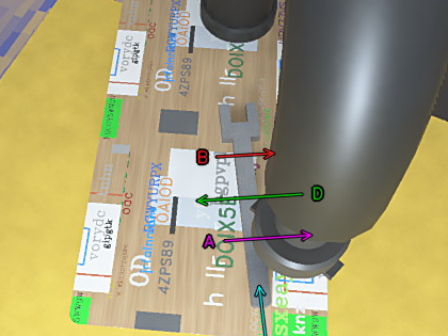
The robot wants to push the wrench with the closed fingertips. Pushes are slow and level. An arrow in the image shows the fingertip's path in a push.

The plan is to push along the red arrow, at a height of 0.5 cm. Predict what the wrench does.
It slides, and turns clockwise by about 25° (seen from above).
